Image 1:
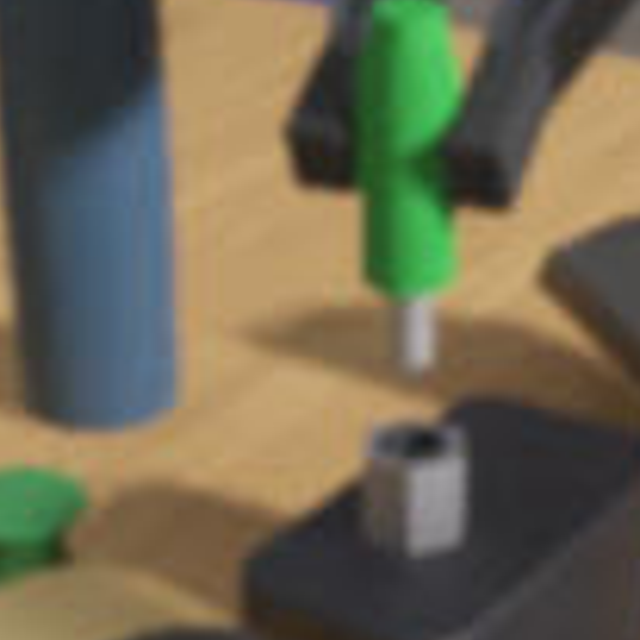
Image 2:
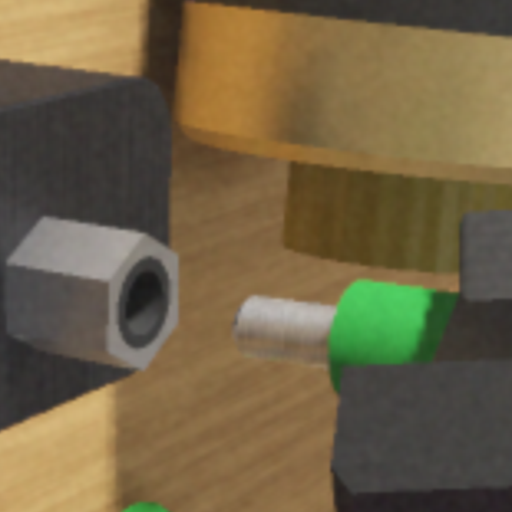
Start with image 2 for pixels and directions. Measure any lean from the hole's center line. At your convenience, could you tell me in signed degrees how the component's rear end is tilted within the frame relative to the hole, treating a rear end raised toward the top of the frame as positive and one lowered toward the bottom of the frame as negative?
+2°
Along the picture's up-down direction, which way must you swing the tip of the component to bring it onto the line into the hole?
Upward
